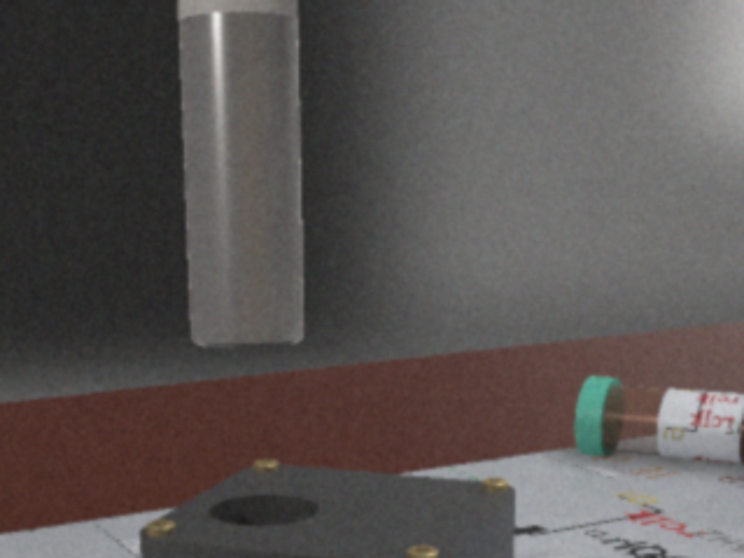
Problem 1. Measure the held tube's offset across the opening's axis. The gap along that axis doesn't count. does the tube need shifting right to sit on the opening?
yes
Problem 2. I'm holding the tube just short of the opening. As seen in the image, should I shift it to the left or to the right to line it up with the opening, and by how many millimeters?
To the right, 2.4 mm
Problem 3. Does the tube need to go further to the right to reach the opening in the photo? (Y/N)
Y
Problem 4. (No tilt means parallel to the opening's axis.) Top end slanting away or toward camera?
away
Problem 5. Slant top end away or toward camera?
toward
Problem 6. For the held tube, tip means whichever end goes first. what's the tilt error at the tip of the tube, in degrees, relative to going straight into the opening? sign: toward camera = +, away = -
+4°
